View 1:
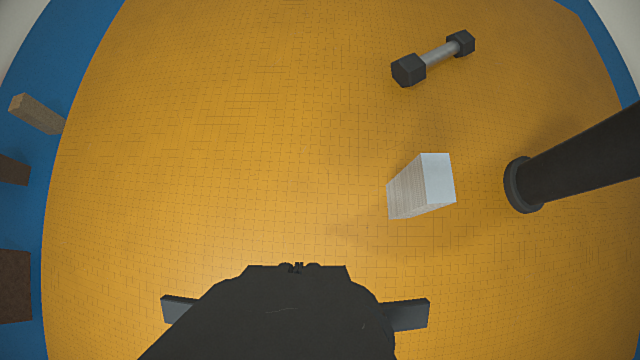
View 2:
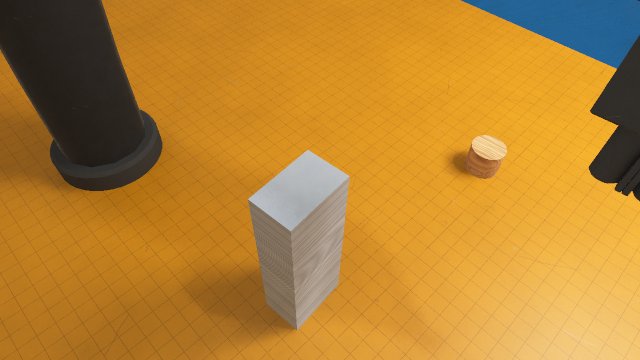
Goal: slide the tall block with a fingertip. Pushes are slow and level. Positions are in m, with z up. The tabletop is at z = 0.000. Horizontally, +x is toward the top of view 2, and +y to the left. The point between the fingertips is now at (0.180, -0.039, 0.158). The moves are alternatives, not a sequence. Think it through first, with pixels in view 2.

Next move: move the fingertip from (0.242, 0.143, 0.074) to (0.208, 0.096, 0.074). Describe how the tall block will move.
Center of mass: (301, 250)
Path: (224, 191) to (296, 237)
The push is 0.074 m up, and the edge of the base is 0.014 m past the center of mass.
Tipping takes table friction over about 0.2, and most tables have more.
Answer: It starts to tip over.

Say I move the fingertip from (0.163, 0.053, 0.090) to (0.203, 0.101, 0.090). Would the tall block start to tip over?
Center of mass: (301, 250)
Path: (378, 299) to (286, 230)
The push is 0.090 m up, and the edge of the base is 0.015 m past the center of mass.
Tipping takes table friction over about 0.2, and most tables have more.
Answer: Yes

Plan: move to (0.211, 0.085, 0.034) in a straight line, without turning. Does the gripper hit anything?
Path of the gripper's tip: (623, 187) to (314, 266)
Height above the table: 0.158 m to 0.034 m
After 0.121 m, a finger hits the tall block at (346, 200).
Answer: Yes.

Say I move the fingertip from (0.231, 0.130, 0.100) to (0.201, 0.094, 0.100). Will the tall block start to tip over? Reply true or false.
Center of mass: (301, 250)
Path: (237, 178) to (297, 222)
The push is 0.100 m up, and the edge of the base is 0.015 m past the center of mass.
Tipping takes table friction over about 0.1, and most tables have more.
Answer: true

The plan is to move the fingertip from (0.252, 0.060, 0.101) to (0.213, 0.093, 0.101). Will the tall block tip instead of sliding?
Center of mass: (301, 250)
Path: (357, 152) to (301, 203)
The push is 0.101 m up, and the edge of the base is 0.022 m past the center of mass.
Tipping takes table friction over about 0.2, and most tables have more.
Answer: Yes.
